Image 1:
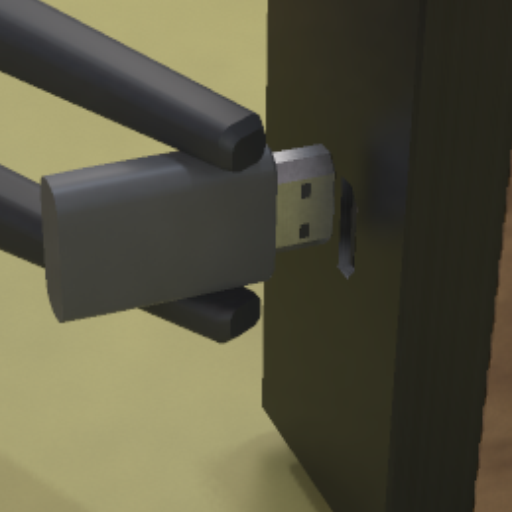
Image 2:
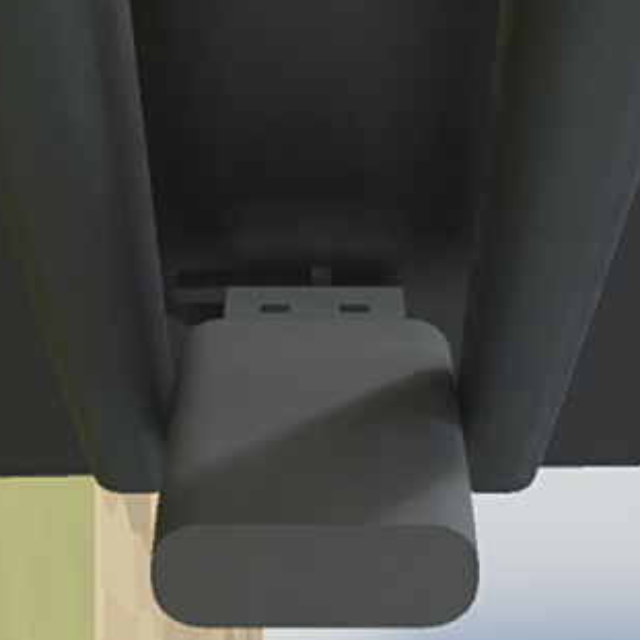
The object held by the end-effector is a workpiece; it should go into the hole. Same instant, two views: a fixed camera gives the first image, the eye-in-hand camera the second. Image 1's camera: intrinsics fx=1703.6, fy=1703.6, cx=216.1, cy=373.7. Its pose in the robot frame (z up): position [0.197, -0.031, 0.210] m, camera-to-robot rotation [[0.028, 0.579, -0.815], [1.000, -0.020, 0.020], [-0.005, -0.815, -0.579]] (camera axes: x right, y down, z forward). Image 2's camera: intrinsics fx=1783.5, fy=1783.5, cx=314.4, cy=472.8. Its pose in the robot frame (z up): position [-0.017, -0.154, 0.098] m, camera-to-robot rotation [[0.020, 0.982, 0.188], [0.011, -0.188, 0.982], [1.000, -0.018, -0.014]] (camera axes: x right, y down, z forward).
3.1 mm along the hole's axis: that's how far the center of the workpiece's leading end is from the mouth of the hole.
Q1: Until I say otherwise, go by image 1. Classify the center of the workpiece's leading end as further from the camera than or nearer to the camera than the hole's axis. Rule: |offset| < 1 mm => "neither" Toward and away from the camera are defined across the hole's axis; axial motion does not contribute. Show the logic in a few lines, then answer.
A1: Image 1: tip at (327, 197), hole at (347, 231)
Image 2: tip at (314, 311), hole at (242, 298)
Let g be the gap along the axis, d the offset away from image 1's camera, and s the offset downward in image 1
s ≈ -5.1 mm
In image 1 it looks 1.7 mm out along the axis: 0.93 g + 0.37 d = 1.7
In image 2 it looks 0.5 mm out along the axis: 0.41 g - 0.7 d + 0.58 s = 0.5
Solving: g = 3.1 mm, d = -3.1 mm
Answer: nearer

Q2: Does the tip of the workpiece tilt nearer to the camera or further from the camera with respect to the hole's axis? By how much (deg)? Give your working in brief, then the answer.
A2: Tip at (327, 197)
30 mm back along its center line: (115, 238)
If it were straight, that would be at (115, 238)
The difference has a component of 0.3 px nearer to the camera
At about 1.91 px/mm, that's 0.3 / 1.91 = 0.2 mm
Its rear end leans asin(0.2 / 30) = 0° that way
Answer: 0°

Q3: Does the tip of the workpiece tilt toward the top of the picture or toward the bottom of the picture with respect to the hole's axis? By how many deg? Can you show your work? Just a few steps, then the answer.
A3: Tip at (327, 197)
30 mm back along its center line: (115, 238)
If it were straight, that would be at (115, 238)
The difference has a component of 0.1 px toward the top of the picture
At about 7.77 px/mm, that's 0.1 / 7.77 = 0.0 mm
Its rear end leans asin(0.0 / 30) = 0° that way
Answer: 0°

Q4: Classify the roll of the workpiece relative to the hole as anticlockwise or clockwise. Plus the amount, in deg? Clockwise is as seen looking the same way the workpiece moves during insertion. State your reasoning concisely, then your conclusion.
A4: Across its tip, its midline runs from (325, 241) to (330, 151)
Matched to the hole, that would run from (325, 242) to (329, 150)
So it's rolled about 1° clockwise
Answer: 1° clockwise

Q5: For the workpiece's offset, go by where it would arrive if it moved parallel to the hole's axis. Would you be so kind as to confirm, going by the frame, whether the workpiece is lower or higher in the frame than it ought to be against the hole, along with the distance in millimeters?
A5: Higher, 5.1 mm

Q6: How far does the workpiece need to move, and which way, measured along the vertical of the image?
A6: 5.1 mm toward the bottom
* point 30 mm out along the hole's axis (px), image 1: (139, 273)
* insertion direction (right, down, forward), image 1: [0.94, -0.21, 0.29]
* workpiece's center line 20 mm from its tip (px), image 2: (314, 431)
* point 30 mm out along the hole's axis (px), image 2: (225, 482)
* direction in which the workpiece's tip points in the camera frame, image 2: [0.00, -0.50, 0.86]
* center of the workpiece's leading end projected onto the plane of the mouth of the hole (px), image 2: (314, 295)
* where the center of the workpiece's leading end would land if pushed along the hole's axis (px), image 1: (349, 192)
